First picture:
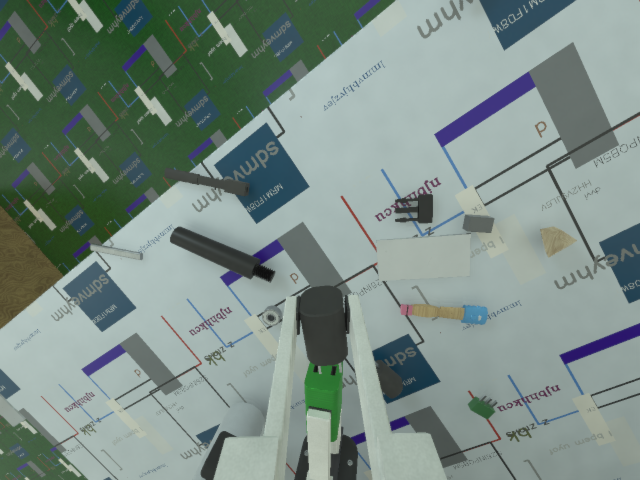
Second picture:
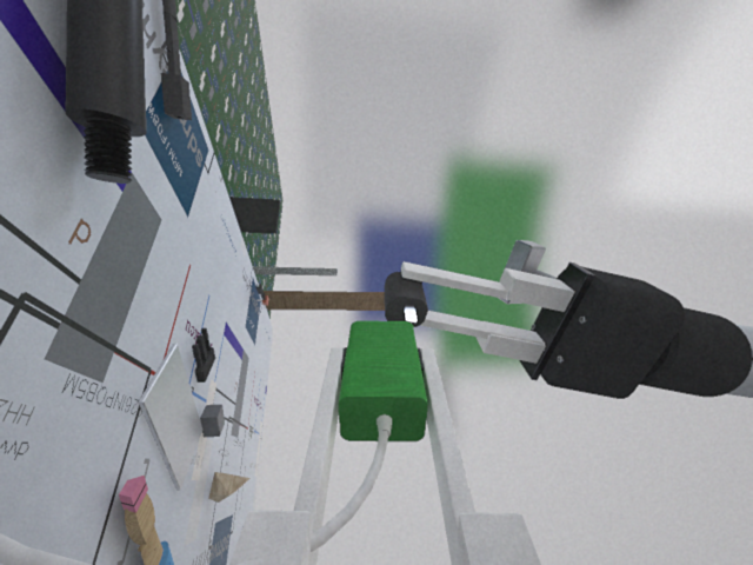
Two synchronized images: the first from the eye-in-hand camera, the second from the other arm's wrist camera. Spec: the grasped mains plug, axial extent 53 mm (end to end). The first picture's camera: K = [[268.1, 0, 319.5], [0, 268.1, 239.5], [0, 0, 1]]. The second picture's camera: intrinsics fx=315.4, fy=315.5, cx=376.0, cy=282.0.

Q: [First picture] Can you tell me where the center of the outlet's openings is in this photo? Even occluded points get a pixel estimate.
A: (325, 369)
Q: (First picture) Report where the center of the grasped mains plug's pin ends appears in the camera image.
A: (330, 369)
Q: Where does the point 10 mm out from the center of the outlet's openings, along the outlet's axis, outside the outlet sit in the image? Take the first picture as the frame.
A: (324, 358)
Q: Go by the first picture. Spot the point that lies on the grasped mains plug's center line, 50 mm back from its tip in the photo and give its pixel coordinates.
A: (321, 303)
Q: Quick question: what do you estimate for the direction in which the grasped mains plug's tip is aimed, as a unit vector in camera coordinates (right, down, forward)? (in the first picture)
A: [0.12, 0.92, 0.38]
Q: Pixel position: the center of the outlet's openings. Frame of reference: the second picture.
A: (382, 339)
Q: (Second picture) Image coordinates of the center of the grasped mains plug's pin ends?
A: (408, 330)
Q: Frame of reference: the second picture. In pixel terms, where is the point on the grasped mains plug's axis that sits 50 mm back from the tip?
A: (403, 287)
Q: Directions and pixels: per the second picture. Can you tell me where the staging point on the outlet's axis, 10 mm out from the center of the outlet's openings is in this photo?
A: (382, 330)
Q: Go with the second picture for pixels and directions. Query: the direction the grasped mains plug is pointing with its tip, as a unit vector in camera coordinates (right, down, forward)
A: [0.00, 0.51, -0.86]
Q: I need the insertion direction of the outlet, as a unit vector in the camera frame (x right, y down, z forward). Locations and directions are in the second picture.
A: [-0.01, 0.41, -0.91]
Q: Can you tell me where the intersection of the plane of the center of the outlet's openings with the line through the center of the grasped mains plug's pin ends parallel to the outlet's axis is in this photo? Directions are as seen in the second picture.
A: (412, 350)
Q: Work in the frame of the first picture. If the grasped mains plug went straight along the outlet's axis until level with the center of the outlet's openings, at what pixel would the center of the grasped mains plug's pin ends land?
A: (330, 391)
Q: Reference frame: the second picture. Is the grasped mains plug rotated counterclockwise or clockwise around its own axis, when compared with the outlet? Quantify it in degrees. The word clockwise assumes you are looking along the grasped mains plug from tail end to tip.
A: Counterclockwise, 11 deg
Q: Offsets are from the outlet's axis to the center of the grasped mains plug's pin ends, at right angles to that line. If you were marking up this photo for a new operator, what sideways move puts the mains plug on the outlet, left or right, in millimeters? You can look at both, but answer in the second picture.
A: Left, 15.6 mm
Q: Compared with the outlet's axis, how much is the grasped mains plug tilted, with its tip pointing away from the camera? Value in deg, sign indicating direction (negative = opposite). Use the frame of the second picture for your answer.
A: 6
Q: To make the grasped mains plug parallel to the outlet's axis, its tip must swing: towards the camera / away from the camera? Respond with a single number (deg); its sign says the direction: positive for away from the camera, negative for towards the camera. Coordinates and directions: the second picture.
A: -6
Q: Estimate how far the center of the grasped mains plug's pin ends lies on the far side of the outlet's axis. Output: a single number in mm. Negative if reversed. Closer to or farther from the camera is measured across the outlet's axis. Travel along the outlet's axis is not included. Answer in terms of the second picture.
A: 8.4
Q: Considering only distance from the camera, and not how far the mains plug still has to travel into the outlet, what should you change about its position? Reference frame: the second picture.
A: Move it closer to the camera
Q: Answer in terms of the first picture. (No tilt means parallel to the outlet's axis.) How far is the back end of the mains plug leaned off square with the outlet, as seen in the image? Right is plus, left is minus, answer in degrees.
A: -6°
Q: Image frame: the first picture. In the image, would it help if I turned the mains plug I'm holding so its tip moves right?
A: No
